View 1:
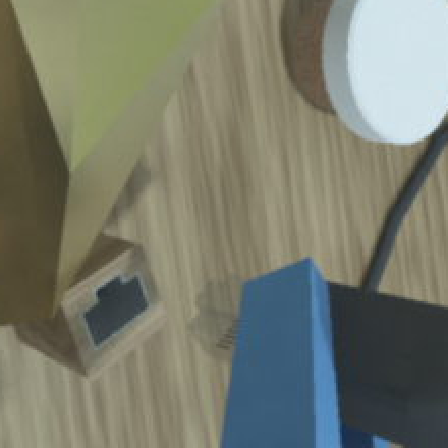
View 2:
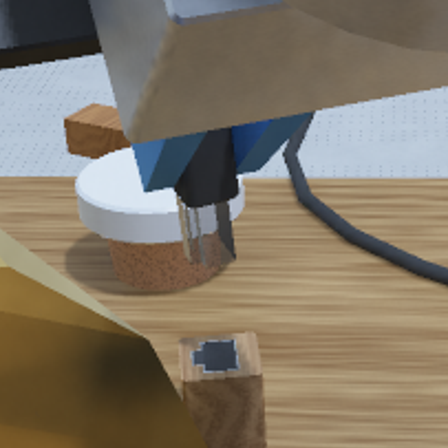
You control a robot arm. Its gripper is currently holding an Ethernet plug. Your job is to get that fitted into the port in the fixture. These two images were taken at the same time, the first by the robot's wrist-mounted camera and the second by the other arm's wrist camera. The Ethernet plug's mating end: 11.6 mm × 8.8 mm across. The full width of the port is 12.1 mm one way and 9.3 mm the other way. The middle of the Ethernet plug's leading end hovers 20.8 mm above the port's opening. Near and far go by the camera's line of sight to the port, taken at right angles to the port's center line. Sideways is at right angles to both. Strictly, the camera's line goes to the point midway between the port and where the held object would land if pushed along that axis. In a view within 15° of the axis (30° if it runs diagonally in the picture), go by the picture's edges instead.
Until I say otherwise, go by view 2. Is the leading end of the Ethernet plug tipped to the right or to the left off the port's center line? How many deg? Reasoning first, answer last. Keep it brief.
Leading end at [213, 254]
20 mm back along its center line: [200, 167]
If it were straight, that would be at [206, 166]
The difference has a component of 6.1 px to the left
At about 4.93 px/mm, that's 6.1 / 4.93 = 1.2 mm
Its back end leans asin(1.2 / 20) = 3° that way, so its leading end points to the right
Answer: 3° right

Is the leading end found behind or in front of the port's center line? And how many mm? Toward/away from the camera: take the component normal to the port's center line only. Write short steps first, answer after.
View 2: leading end at [213, 254], port at [219, 356]
View 1: leading end at [218, 313], port at [116, 310]
Let g be the gap along the axis, d the offset away from view 2's camera, and s the offset to the right in view 2
s ≈ 0.1 mm
In view 2 it looks 21.5 mm out along the axis: 0.85 g + 0.52 d = 21.5
In view 1 it looks -5.5 mm across the axis (down is positive): -0.76 d + 0.65 s = -5.5
Solving: g = 20.8 mm, d = 7.3 mm
Answer: 7.3 mm behind

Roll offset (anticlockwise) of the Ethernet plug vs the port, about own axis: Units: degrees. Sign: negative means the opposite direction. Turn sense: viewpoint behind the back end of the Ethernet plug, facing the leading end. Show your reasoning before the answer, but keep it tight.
Across its leading end, its midline runs from [193, 259] to [232, 249]
Matched to the port, that would run from [192, 257] to [233, 251]
So it's rolled about 14° anticlockwise
Answer: 14
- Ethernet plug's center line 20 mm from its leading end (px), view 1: [296, 337]
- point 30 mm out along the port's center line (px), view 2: [210, 230]
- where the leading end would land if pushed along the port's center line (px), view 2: [219, 338]
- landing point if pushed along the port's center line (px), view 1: [149, 288]
